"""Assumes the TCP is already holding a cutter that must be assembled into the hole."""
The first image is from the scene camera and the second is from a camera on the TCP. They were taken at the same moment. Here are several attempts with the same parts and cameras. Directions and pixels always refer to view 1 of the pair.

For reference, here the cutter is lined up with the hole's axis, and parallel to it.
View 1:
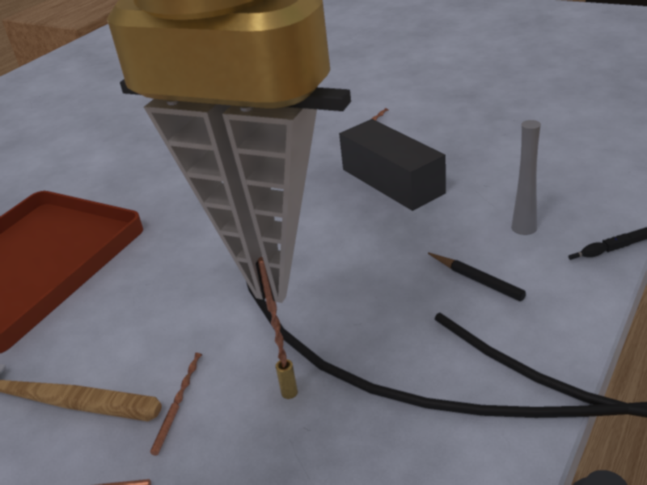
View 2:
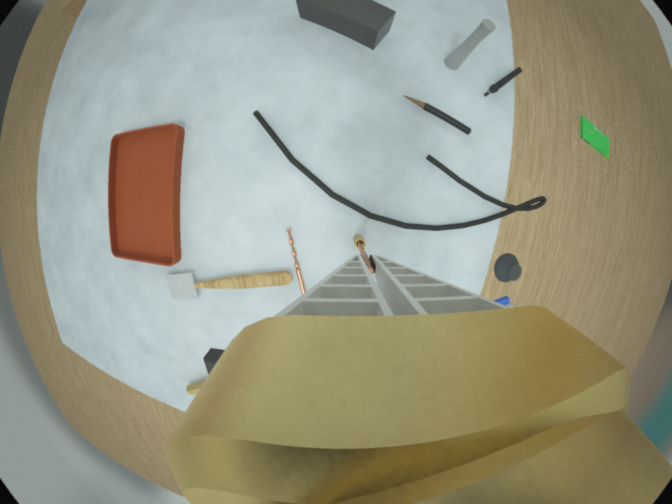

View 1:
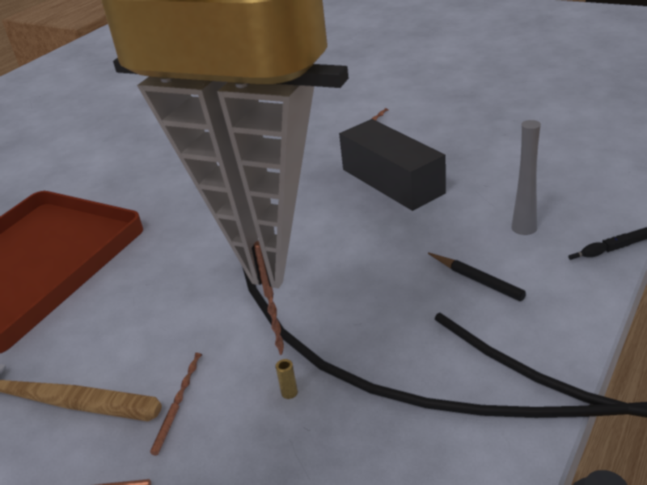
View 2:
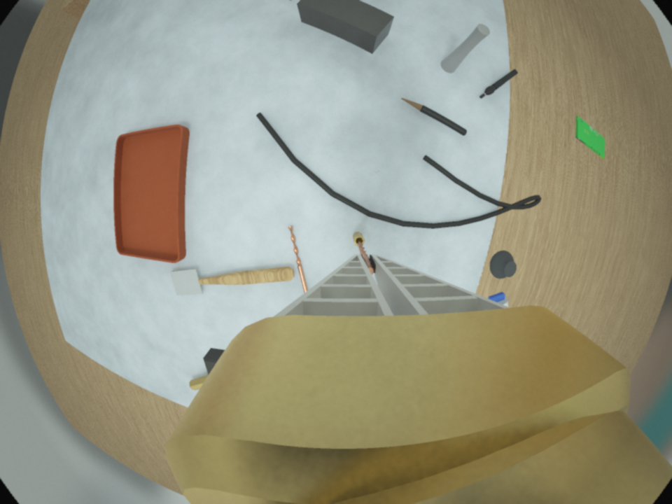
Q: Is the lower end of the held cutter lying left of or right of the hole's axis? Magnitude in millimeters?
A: left, 0.2 mm
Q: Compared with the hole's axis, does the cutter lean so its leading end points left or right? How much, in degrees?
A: 0 degrees
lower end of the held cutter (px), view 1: (280,352)
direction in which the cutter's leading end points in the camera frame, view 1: [0.11, 0.80, 0.59]
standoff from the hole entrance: 10.0 mm

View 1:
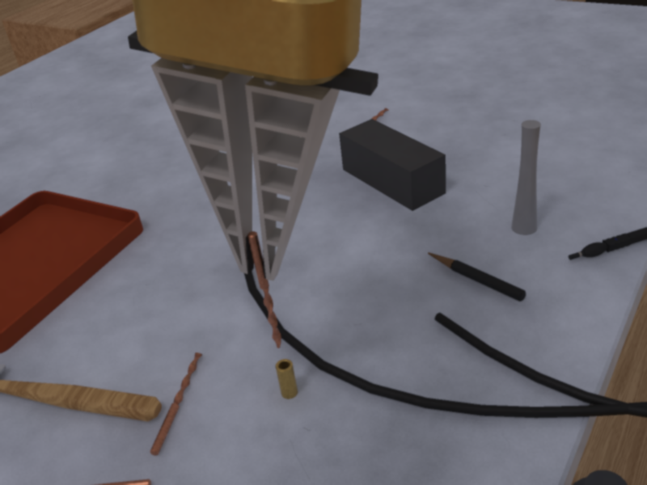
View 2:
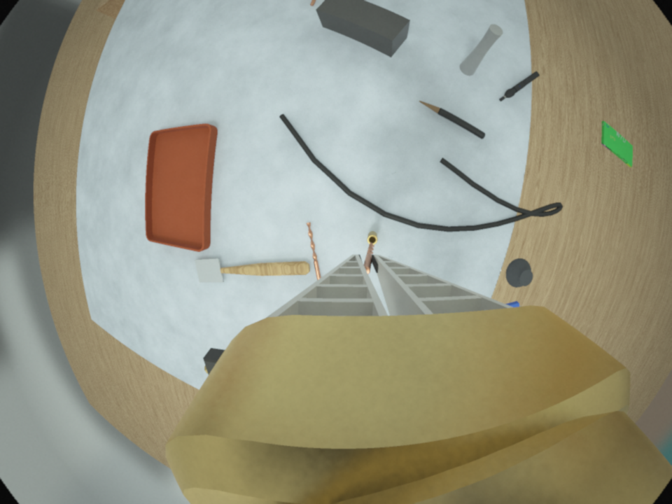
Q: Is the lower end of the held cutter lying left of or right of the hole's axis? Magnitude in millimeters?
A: left, 0.8 mm
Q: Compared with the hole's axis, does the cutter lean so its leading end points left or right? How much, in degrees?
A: right, 1 degree
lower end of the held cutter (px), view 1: (278,345)
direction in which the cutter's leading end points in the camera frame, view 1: [0.13, 0.81, 0.57]
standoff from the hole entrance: 15.8 mm

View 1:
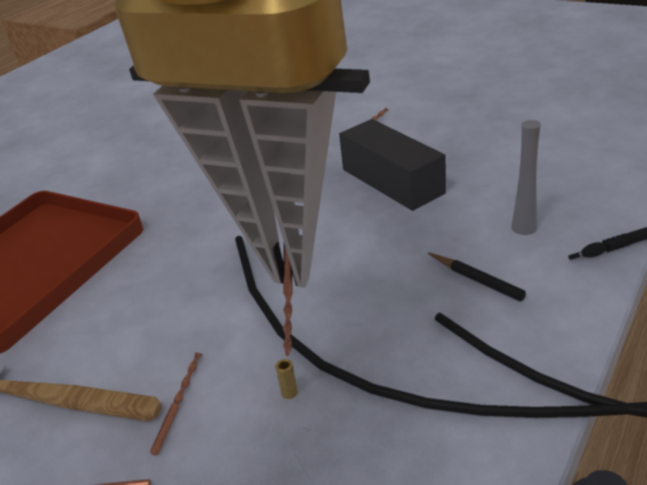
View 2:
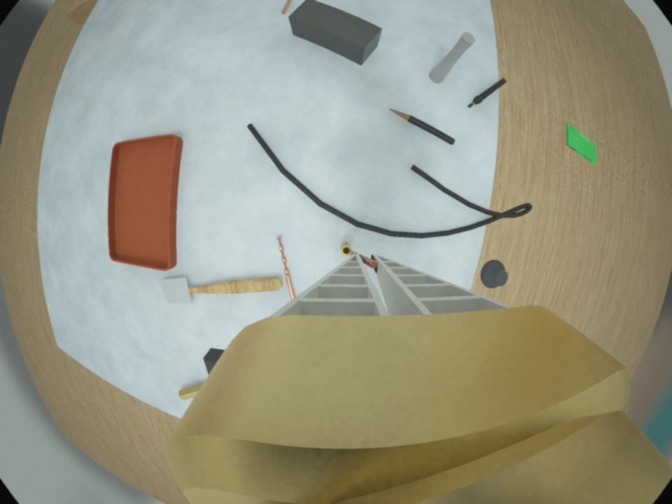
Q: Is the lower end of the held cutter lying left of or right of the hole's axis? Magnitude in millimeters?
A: right, 2.9 mm
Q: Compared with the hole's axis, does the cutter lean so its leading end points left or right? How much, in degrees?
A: left, 9 degrees
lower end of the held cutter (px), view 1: (287,353)
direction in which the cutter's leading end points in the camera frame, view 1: [-0.04, 0.83, 0.55]
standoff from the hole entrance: 9.6 mm

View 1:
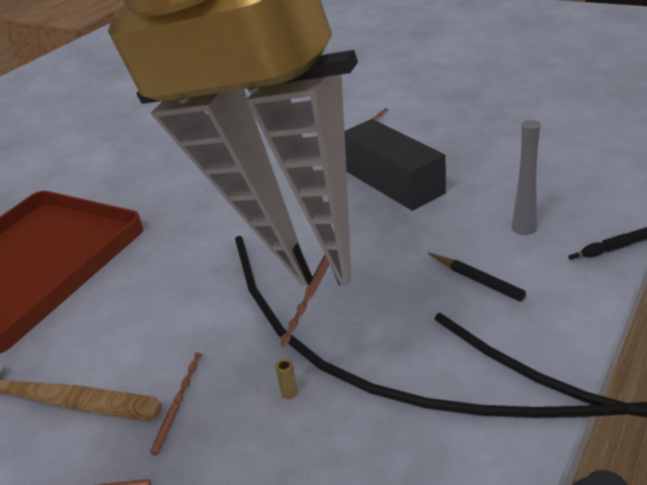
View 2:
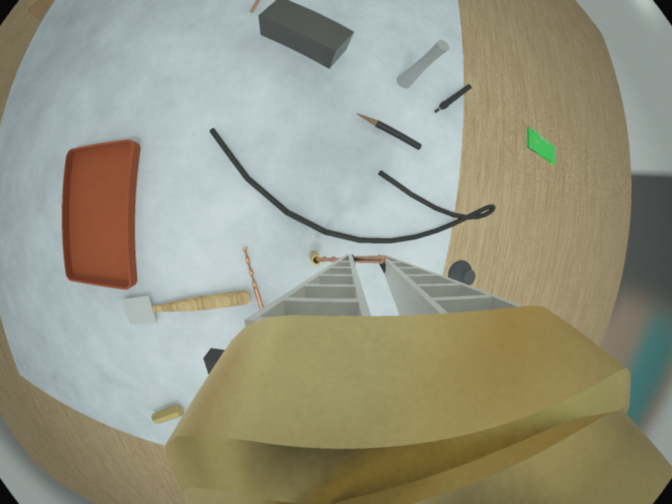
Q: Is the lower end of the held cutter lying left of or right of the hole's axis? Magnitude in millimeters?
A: right, 1.4 mm
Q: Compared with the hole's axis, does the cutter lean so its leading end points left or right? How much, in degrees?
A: left, 27 degrees
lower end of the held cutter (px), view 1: (282,344)
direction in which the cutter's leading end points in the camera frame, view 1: [-0.37, 0.73, 0.57]
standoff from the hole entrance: 11.9 mm
